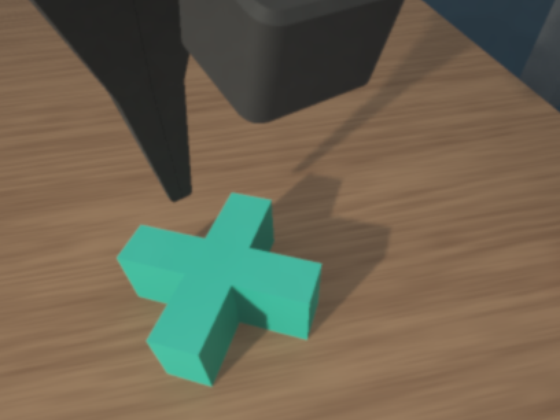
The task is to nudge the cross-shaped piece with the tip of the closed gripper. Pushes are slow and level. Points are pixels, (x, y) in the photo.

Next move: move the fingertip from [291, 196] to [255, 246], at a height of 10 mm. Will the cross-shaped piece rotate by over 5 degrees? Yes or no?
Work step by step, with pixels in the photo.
In the photo, it goes mostly down.
The center of mass is at [222, 281]. Projected to the push's height, it's at [224, 288].
The push's line passes through the center of mass.
Pushing down, through the center of mass, slides it with almost no turn.
Answer: No
